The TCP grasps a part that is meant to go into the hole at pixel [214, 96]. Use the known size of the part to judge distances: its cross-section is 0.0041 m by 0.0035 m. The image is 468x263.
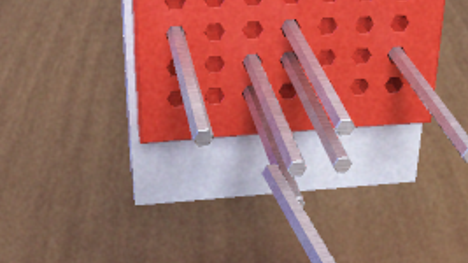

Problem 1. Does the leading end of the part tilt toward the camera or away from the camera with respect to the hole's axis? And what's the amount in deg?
Away, 2°
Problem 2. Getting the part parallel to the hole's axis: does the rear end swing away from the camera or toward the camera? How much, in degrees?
Away, 2°
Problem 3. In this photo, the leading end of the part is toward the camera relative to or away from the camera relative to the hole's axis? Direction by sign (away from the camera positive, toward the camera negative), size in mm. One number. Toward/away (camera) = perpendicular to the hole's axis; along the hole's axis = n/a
-1.3
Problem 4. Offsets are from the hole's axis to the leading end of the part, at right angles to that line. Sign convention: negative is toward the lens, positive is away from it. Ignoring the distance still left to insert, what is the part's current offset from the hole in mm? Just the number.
-1.3
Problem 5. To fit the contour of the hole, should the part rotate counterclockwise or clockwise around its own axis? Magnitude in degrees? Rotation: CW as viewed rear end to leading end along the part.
Unclear from this view: probably between 7° clockwise and 21° counterclockwise. A closer look or another angle would help.
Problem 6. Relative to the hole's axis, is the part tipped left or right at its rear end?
Right
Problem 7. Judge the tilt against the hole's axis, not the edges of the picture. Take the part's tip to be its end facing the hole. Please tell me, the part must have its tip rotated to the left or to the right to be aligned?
To the right.
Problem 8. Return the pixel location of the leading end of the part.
(270, 171)
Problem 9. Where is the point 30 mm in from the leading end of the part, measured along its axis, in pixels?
(314, 247)
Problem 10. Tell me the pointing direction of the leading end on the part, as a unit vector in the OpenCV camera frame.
[-0.30, -0.49, 0.82]
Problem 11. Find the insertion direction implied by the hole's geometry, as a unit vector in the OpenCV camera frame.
[-0.23, -0.55, 0.80]
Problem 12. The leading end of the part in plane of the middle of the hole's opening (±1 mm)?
No
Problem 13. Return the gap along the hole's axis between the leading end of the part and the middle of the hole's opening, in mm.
42.3 mm
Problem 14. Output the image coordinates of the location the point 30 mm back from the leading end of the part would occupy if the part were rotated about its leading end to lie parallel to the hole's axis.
(303, 257)
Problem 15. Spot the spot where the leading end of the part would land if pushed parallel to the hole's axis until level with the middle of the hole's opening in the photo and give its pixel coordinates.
(237, 83)
